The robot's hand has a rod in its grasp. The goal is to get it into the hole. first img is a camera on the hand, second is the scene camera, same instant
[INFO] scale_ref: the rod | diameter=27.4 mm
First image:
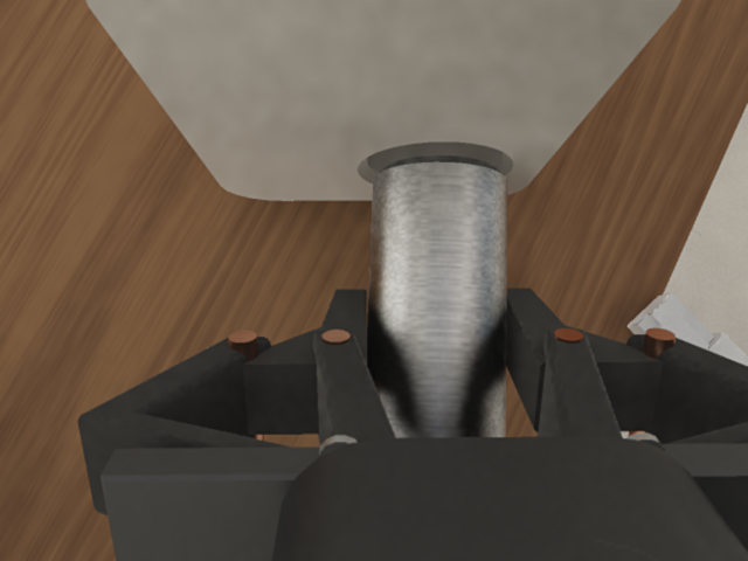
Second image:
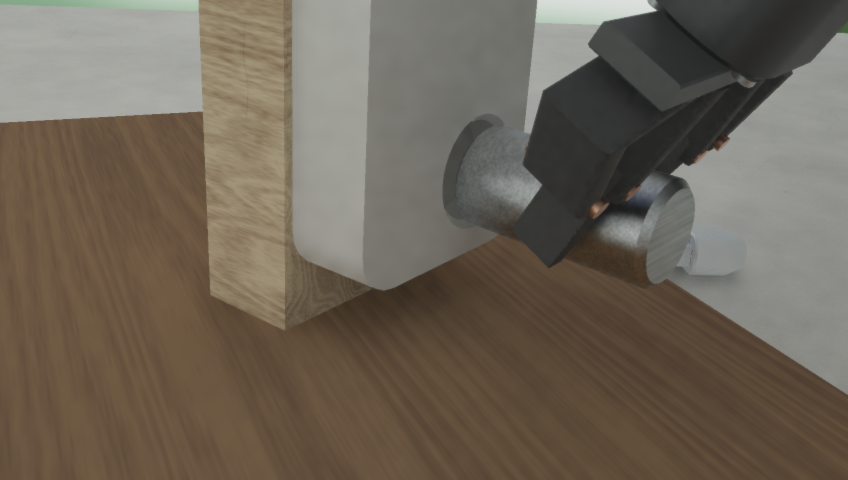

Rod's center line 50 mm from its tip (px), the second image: (650, 229)
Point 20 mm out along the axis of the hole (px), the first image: (436, 266)
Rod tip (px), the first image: (440, 173)
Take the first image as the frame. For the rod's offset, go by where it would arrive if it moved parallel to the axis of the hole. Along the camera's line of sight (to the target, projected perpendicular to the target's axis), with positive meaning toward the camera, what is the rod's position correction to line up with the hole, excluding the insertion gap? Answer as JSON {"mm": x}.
{"mm": 0.7}
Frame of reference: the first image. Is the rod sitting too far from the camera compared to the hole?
Yes
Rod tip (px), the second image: (482, 173)
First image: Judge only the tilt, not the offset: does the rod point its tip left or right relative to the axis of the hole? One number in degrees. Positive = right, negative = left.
3
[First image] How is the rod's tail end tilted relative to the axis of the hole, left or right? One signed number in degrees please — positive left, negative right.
3
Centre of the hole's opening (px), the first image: (434, 169)
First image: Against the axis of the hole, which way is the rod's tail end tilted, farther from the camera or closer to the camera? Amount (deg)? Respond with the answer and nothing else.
Farther, 1°
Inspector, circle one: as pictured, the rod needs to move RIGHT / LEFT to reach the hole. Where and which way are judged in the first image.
Left
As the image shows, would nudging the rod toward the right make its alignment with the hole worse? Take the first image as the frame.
Yes
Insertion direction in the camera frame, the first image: [-0.01, -0.99, 0.15]
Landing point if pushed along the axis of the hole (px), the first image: (440, 170)
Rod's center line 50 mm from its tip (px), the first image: (433, 422)
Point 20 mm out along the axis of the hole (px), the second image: (541, 190)
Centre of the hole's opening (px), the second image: (477, 171)
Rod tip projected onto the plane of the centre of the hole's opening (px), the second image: (480, 172)
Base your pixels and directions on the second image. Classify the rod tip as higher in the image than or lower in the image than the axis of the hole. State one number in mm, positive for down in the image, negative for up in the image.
0.1
